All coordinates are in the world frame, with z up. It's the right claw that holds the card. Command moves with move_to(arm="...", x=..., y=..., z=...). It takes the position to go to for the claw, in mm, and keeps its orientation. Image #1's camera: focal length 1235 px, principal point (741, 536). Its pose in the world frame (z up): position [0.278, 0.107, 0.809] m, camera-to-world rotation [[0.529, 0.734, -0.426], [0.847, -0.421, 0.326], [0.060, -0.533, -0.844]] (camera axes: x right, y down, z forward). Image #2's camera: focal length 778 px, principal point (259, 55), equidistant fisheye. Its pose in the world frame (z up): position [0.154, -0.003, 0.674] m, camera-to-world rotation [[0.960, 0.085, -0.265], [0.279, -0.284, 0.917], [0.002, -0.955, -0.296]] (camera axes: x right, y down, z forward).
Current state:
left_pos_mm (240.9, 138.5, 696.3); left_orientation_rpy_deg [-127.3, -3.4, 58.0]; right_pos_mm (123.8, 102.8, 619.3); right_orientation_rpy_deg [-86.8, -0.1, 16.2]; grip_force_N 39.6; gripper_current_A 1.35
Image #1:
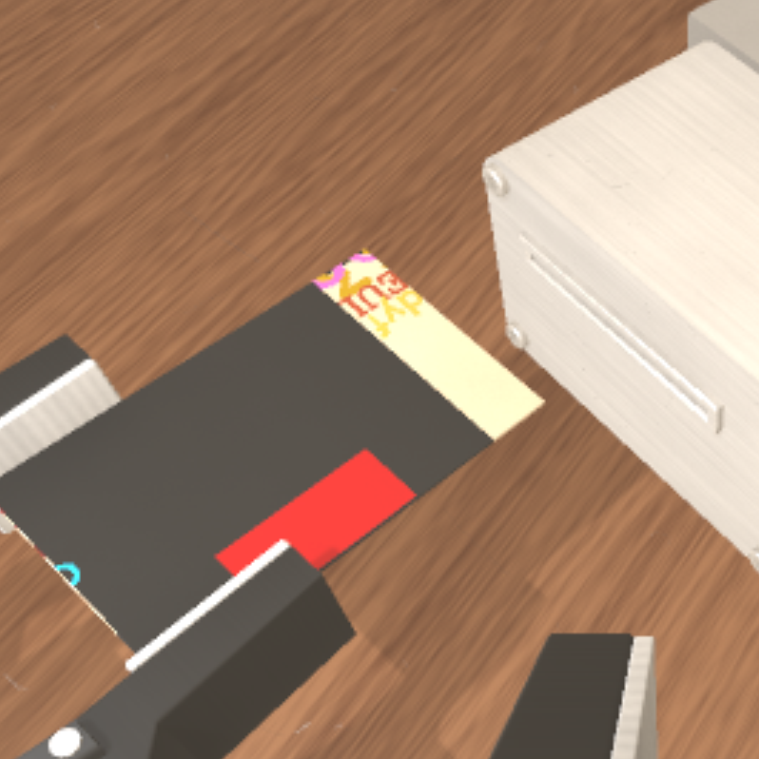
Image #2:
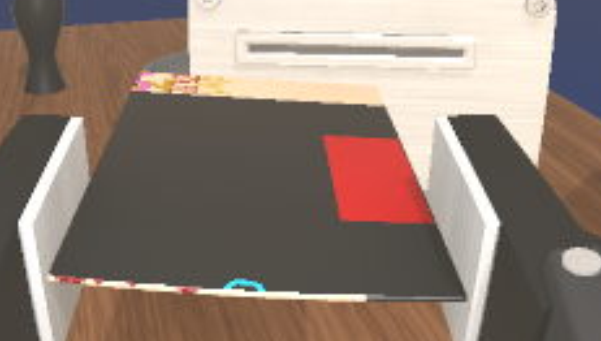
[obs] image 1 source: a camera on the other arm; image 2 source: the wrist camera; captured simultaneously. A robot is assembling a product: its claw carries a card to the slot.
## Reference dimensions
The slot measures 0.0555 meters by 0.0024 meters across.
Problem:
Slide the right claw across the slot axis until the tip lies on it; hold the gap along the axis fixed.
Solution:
move_to(arm="right", x=146.5, y=107.4, z=619.7)
